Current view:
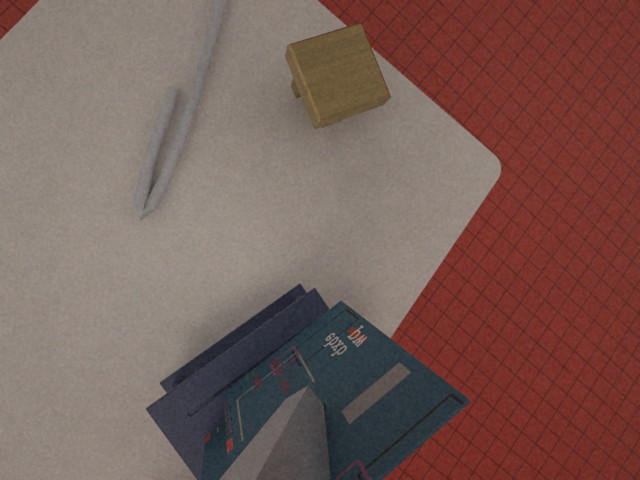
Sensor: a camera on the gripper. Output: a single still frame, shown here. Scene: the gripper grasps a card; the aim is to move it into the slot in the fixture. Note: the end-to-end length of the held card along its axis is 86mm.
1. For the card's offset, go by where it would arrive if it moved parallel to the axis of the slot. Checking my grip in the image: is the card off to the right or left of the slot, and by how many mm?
Right, 11 mm
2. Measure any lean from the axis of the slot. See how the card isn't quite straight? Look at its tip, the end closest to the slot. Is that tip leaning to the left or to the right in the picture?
Left
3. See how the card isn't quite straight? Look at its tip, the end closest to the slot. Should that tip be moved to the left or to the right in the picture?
Right
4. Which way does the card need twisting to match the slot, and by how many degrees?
Clockwise, 3°
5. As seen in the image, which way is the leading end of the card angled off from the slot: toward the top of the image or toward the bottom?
top
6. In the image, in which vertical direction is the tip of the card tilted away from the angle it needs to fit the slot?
Up
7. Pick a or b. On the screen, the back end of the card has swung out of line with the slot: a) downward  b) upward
a
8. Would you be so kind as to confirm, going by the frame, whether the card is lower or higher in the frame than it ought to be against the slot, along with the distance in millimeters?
Higher, 8 mm
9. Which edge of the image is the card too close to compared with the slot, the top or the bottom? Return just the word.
top
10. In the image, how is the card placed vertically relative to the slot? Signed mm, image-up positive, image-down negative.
+8 mm
